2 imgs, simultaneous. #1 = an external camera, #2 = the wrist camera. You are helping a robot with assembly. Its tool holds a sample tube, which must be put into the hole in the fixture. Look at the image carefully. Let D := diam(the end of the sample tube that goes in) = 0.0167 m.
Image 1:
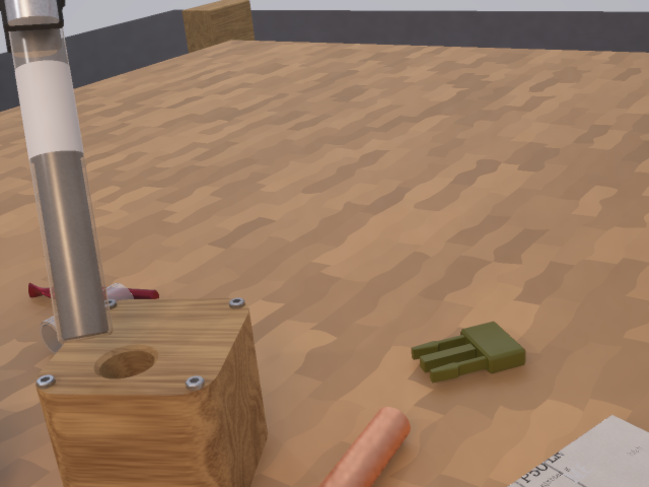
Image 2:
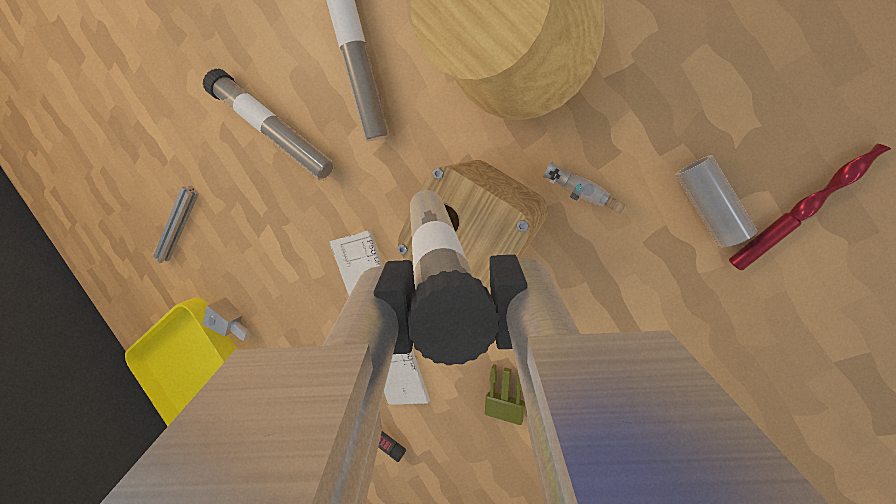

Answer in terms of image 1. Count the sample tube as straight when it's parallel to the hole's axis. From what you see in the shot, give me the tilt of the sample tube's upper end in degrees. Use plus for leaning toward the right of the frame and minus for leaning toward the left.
3.5°
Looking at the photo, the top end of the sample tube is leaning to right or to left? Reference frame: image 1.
right
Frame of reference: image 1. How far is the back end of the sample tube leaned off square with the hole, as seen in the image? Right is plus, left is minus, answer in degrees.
3.5°
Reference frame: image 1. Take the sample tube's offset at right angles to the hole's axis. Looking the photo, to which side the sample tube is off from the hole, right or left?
Left
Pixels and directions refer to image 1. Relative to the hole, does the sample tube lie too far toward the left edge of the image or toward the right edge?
It lies too far toward the left edge.
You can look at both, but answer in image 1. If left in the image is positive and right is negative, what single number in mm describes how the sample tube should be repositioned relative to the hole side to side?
-10 mm
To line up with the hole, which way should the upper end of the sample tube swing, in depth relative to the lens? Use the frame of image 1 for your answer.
Toward the lens
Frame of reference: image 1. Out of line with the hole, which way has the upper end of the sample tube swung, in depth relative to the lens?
Away from the lens
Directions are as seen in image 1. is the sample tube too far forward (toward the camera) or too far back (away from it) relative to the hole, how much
too far forward, 3 mm
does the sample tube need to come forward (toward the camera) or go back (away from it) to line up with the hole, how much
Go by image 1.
back, 3 mm
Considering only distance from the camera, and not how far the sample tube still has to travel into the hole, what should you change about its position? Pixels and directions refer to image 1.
Move it farther from the camera
